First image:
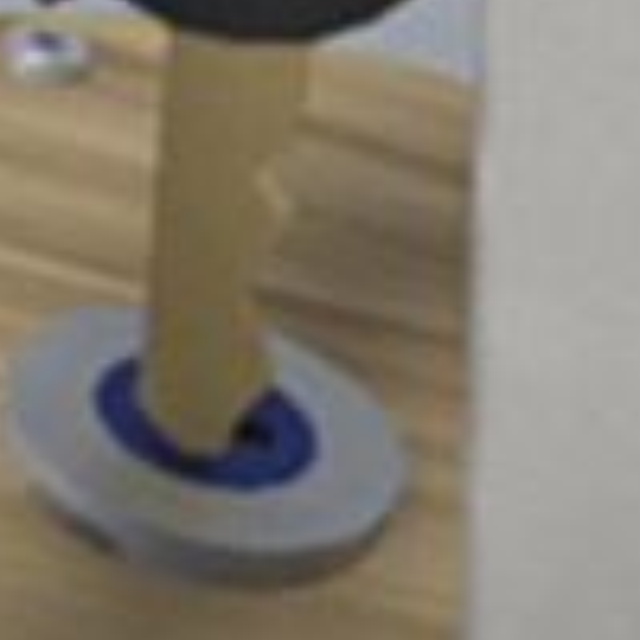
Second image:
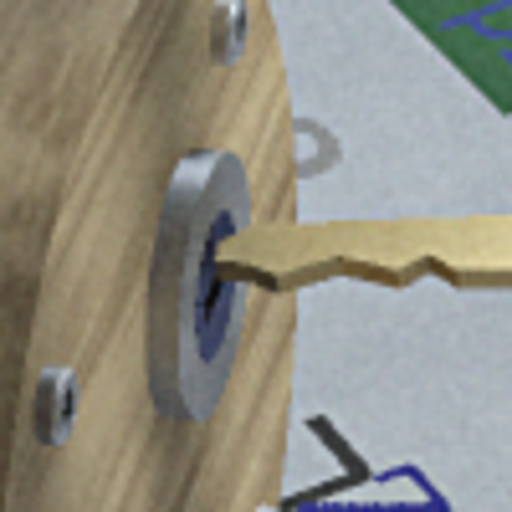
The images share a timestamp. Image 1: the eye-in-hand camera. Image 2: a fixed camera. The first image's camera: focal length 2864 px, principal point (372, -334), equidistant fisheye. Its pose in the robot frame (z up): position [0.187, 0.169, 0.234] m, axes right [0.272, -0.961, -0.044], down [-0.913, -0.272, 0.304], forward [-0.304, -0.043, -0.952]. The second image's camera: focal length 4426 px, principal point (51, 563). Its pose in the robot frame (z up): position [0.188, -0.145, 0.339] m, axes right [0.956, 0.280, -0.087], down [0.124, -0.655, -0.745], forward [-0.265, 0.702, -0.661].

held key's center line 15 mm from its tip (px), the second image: (383, 256)
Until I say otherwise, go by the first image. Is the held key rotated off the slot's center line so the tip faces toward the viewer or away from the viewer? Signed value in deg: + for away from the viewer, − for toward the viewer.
3
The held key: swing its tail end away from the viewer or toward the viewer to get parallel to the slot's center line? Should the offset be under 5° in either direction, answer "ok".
ok
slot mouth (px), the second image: (216, 286)
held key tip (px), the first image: (203, 441)
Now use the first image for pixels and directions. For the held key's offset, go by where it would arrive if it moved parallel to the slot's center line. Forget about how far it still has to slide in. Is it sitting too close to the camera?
Yes
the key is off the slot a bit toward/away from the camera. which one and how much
toward, 3 mm
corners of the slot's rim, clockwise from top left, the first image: (140, 388), (276, 426), (272, 451), (135, 413)
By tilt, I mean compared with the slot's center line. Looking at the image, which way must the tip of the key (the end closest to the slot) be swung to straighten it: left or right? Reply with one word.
left
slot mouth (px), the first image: (206, 419)
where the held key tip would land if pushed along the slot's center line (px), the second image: (213, 261)
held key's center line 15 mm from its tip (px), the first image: (223, 228)
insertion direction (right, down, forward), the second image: [-0.95, -0.13, 0.27]
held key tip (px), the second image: (218, 261)
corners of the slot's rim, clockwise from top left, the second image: (227, 246), (229, 270), (204, 327), (202, 303)
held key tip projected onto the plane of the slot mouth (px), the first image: (202, 446)
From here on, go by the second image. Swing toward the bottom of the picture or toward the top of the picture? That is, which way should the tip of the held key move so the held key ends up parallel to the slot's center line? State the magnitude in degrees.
9° up
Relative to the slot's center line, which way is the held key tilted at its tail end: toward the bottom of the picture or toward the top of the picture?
up
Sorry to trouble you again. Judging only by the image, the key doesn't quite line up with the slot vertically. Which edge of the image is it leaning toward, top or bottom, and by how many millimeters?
Top, 2 mm
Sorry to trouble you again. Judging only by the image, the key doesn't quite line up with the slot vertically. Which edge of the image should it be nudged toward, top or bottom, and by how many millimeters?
Bottom, 2 mm
